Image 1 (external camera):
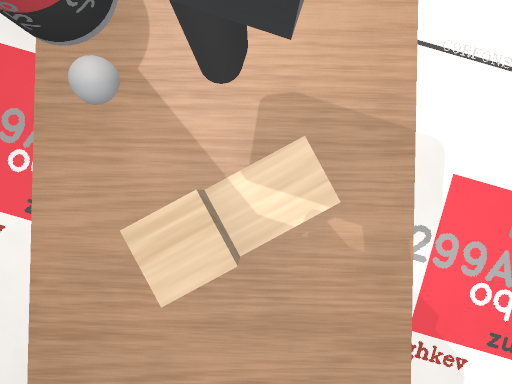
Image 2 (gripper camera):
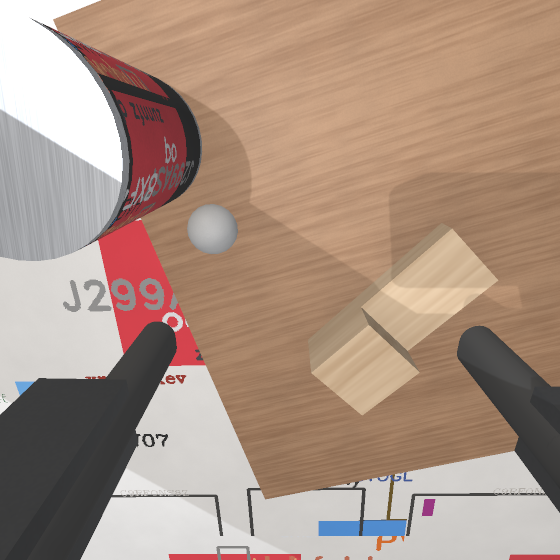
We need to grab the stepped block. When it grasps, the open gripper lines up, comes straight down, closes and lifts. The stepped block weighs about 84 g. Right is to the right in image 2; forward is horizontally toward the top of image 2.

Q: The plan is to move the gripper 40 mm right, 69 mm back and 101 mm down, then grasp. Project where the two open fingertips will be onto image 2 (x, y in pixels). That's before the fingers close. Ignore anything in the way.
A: (291, 351) and (430, 353)

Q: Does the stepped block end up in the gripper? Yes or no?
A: Yes

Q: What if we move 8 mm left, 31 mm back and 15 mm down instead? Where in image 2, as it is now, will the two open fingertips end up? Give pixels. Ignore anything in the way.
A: (176, 386) and (405, 390)

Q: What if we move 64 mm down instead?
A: (214, 272) and (399, 274)
